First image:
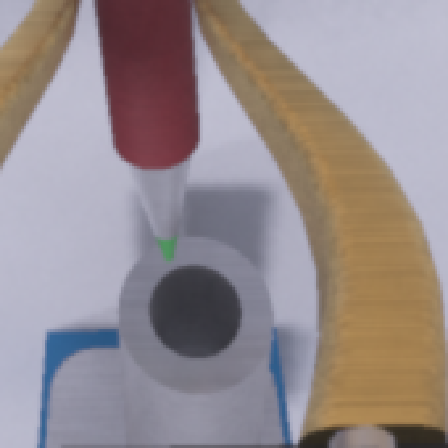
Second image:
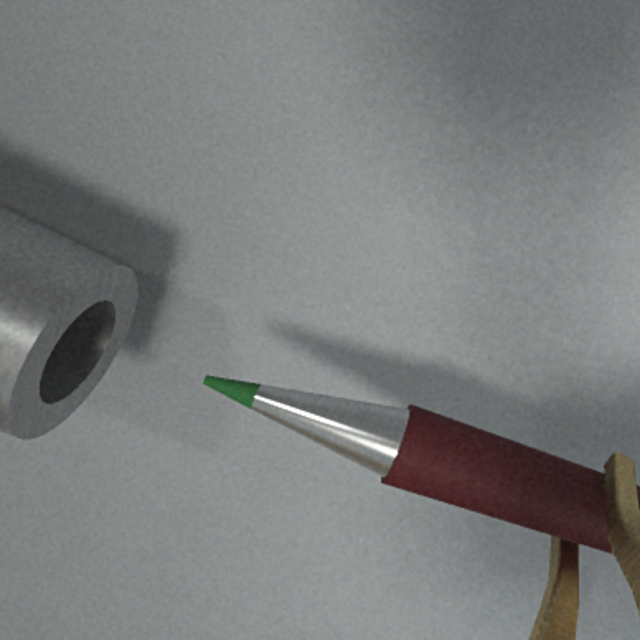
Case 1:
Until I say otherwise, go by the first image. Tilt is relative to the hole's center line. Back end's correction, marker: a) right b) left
a
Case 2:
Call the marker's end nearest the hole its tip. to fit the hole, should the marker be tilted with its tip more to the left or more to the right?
left
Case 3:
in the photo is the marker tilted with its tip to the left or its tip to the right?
right
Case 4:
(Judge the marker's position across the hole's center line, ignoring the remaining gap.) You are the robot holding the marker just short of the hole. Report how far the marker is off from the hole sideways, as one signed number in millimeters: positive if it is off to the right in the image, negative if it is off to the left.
-5.7 mm
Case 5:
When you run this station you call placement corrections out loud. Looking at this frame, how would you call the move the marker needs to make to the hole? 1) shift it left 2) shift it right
2
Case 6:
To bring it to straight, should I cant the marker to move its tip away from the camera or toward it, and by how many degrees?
Tip away from the camera, 5°
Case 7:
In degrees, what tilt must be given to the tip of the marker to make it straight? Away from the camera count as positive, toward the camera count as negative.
+5°
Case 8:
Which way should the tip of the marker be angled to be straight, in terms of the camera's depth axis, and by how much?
Away from the camera, 5°
